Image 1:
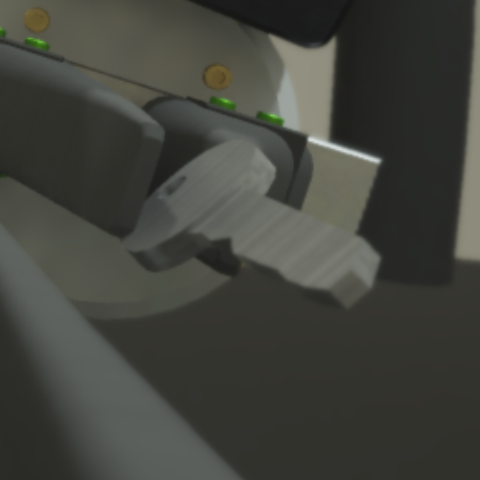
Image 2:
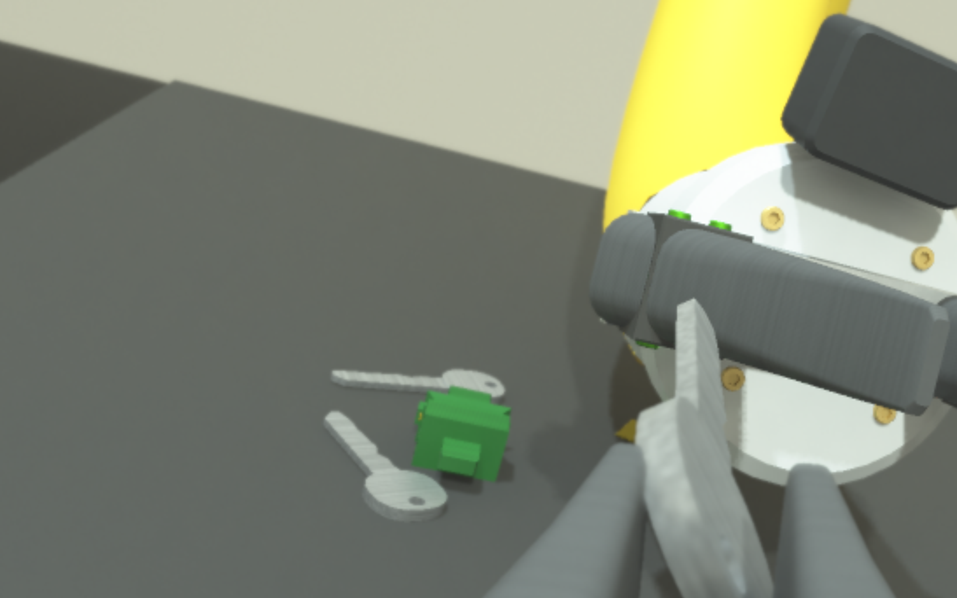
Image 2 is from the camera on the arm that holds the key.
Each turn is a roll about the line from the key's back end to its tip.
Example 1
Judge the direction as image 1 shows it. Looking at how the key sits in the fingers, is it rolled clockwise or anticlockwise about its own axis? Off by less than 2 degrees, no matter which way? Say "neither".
clockwise
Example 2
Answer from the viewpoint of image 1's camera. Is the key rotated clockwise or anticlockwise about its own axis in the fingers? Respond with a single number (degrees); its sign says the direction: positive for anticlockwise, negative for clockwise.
-29
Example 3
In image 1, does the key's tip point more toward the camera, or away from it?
toward
